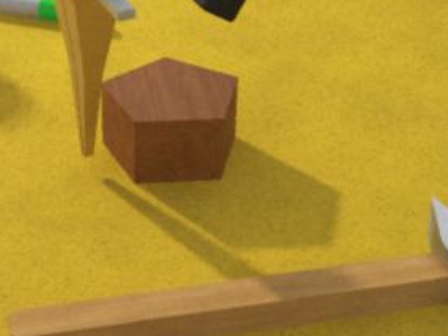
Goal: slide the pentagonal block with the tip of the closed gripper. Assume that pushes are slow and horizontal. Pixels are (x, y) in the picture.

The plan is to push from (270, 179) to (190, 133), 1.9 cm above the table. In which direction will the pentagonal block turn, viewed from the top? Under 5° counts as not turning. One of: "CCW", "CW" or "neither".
neither

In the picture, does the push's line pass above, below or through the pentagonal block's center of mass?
Through it

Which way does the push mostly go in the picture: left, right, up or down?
left
